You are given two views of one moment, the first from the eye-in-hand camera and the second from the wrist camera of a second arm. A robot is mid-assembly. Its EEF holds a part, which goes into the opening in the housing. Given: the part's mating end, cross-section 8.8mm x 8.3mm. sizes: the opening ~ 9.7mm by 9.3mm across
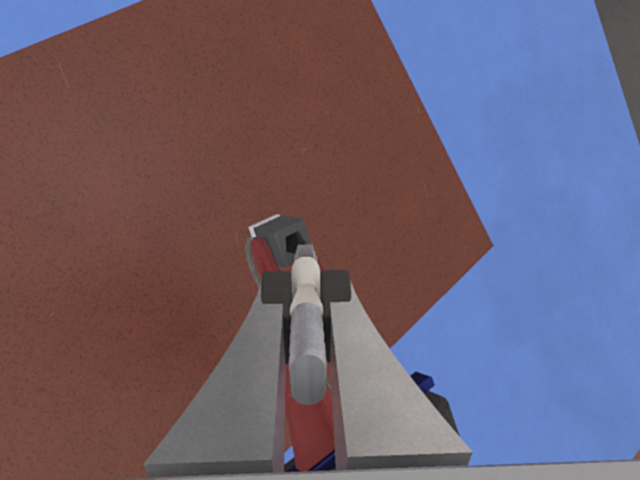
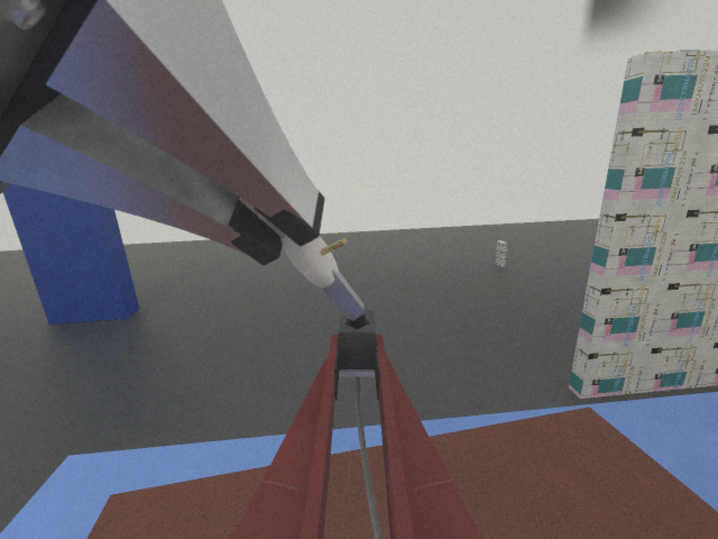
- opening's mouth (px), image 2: (357, 320)
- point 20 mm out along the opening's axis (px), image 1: (324, 251)
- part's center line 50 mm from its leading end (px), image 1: (306, 312)
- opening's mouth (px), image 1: (295, 243)
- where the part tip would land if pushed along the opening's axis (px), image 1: (297, 251)
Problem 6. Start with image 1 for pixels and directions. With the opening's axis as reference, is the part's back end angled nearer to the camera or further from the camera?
nearer
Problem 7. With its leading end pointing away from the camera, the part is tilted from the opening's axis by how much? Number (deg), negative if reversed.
+28.1
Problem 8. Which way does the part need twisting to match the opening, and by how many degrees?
Counterclockwise, 14.9°
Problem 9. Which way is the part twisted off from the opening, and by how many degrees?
Clockwise, 14.9°
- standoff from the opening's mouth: 6 mm
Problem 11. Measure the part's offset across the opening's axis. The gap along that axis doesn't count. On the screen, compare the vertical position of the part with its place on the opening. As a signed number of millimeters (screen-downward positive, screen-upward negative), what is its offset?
+3 mm
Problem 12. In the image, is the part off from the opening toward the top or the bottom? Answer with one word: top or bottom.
bottom
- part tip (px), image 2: (356, 313)
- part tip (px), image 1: (305, 253)
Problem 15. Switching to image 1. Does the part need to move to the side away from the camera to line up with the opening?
No
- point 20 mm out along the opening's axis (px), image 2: (357, 277)
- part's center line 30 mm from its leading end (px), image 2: (309, 253)
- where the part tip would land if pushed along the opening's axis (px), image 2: (356, 325)
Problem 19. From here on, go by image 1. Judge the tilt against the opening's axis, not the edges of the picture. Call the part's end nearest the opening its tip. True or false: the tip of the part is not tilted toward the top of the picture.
False
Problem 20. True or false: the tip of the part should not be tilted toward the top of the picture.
True
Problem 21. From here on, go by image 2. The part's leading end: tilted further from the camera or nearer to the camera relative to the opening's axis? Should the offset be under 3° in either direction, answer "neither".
neither
